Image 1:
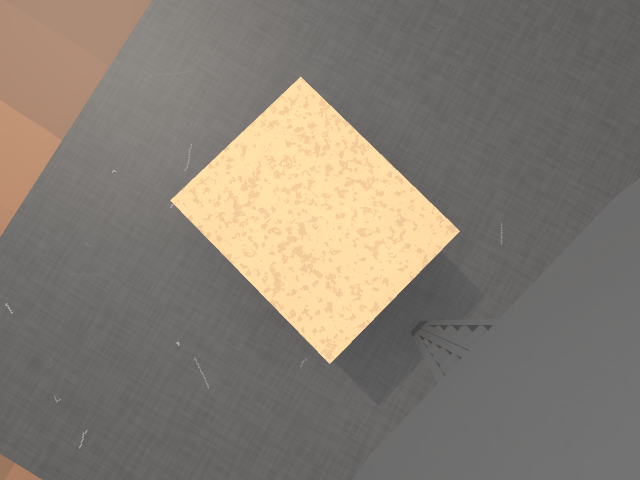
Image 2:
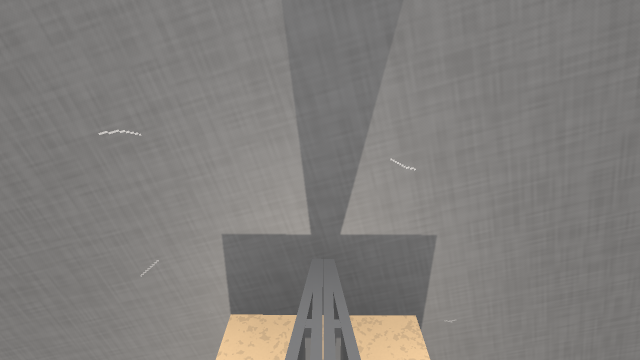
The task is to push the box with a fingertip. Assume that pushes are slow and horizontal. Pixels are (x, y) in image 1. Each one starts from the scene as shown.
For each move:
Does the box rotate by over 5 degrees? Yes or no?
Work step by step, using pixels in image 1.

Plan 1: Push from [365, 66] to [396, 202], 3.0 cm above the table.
Center of mass: [315, 222]
Looking along the push, its line passes 3.7 cm left of the center of mass.
Pushing on the left turns it clockwise.
Answer: Yes

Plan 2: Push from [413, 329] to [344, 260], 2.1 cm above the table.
Center of mass: [315, 222]
Looking along the push, its line passes 0.3 cm left of the center of mass.
That leaves almost no lever to turn it.
Answer: No

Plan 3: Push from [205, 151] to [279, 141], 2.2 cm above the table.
Center of mass: [315, 222]
Looking along the push, its line passes 4.0 cm left of the center of mass.
Pushing on the left turns it clockwise.
Answer: Yes

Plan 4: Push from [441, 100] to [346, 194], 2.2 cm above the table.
Center of mass: [315, 222]
Looking along the push, its line passes 0.1 cm left of the center of mass.
That leaves almost no lever to turn it.
Answer: No

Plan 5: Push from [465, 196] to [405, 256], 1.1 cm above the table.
Center of mass: [315, 222]
Looking along the push, its line passes 4.2 cm left of the center of mass.
Pushing on the left turns it clockwise.
Answer: Yes
